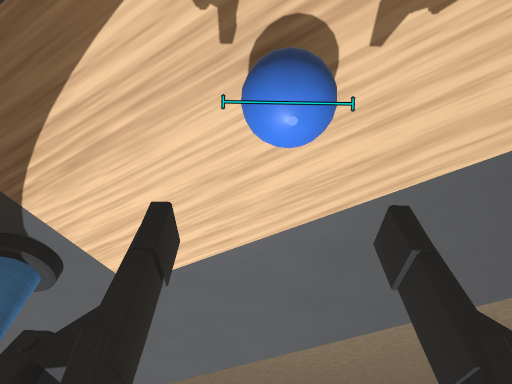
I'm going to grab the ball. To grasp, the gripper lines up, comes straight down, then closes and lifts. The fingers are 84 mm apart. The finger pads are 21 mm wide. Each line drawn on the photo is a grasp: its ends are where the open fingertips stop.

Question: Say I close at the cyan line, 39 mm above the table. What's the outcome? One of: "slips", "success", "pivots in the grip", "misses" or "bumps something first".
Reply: success
